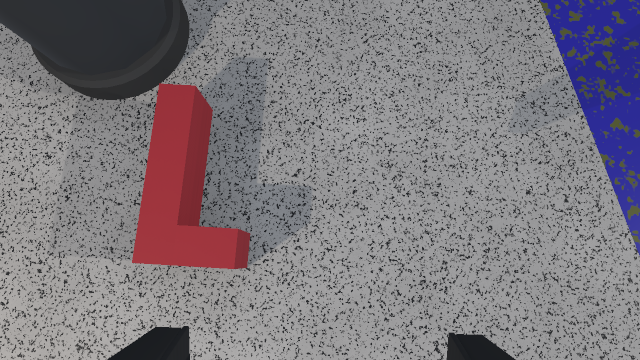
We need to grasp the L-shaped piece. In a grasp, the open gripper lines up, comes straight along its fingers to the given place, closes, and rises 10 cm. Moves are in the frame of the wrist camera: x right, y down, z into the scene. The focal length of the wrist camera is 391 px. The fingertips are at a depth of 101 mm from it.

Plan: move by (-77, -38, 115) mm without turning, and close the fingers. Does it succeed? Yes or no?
Yes

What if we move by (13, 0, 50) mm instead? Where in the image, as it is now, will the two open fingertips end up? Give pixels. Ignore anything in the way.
(265, 292) and (437, 296)
